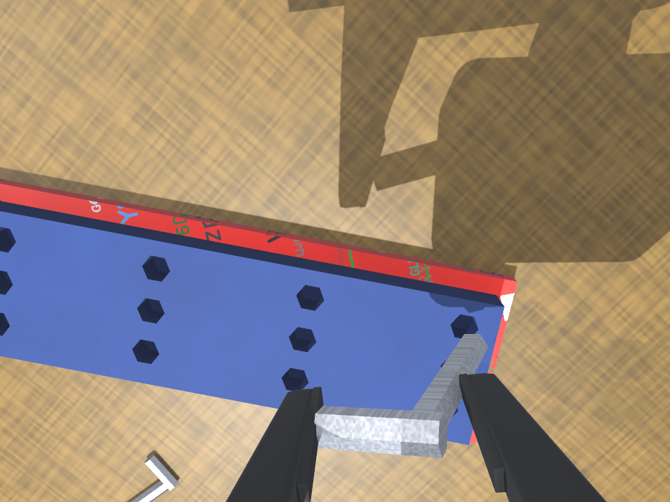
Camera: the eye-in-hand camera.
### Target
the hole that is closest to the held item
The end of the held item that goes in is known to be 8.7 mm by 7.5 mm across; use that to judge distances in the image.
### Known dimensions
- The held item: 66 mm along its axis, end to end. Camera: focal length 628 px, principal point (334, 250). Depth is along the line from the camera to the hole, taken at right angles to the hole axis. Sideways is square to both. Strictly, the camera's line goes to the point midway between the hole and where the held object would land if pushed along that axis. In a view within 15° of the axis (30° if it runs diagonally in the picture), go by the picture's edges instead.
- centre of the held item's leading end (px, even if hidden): (473, 346)
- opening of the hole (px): (464, 327)
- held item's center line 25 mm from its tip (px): (456, 374)
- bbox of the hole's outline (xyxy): [450, 314, 478, 339]
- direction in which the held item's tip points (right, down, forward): [0.37, -0.14, 0.92]
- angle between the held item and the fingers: 20°
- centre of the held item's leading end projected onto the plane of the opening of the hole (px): (463, 325)
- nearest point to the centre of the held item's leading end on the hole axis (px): (474, 348)

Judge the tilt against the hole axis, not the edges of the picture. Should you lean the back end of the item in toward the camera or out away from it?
away

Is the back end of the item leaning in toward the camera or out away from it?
toward

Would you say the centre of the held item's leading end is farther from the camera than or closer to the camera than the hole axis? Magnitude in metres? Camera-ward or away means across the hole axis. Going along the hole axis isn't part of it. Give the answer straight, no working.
0.0007 m closer

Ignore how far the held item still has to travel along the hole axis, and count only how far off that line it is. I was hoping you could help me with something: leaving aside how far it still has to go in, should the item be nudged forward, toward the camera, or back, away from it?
back

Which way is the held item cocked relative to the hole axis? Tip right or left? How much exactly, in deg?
15° right

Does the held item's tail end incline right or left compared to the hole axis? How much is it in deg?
15° left

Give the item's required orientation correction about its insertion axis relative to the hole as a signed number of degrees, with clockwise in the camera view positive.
17°

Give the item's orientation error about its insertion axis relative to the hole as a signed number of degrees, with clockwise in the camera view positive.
-17°
